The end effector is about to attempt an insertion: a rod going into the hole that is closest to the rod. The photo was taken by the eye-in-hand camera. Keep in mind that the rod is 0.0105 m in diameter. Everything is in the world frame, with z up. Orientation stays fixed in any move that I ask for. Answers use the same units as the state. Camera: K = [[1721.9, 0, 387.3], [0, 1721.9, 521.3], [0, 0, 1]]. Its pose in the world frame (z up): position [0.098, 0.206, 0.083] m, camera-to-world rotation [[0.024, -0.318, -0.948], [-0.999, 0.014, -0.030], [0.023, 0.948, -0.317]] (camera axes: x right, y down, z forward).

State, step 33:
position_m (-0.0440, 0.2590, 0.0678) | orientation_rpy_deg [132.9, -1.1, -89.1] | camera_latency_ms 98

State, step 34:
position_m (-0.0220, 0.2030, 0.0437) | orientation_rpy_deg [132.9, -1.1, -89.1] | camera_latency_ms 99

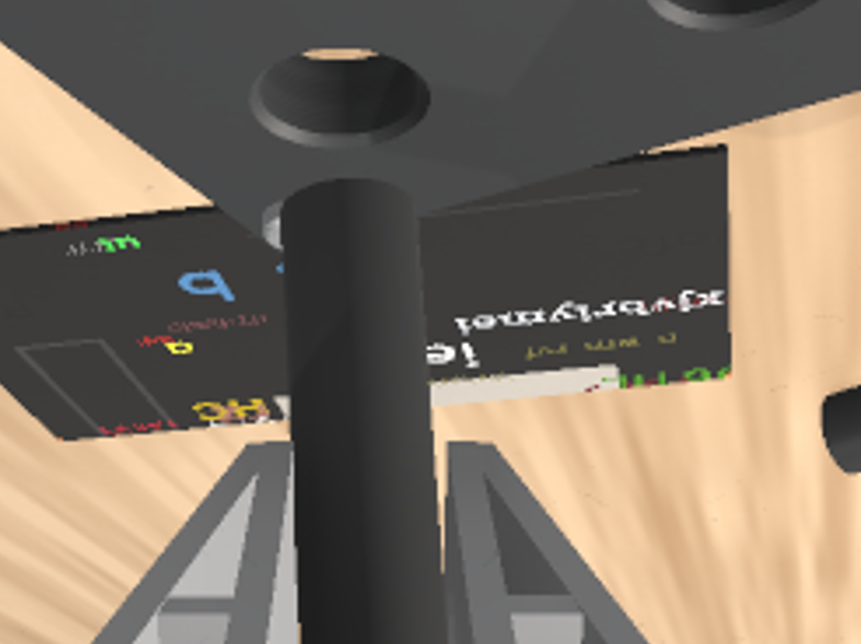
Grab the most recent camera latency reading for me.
99 ms
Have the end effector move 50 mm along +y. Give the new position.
(-0.0220, 0.2530, 0.0437)
